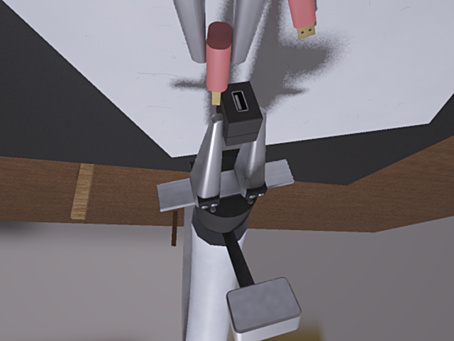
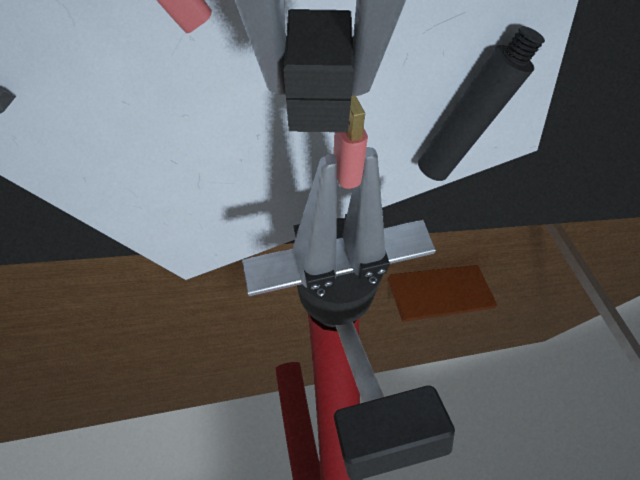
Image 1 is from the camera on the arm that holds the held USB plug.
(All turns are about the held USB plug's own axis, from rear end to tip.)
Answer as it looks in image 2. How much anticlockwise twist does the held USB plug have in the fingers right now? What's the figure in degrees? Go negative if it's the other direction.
+3
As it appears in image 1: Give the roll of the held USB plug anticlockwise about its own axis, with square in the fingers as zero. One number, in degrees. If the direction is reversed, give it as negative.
-3
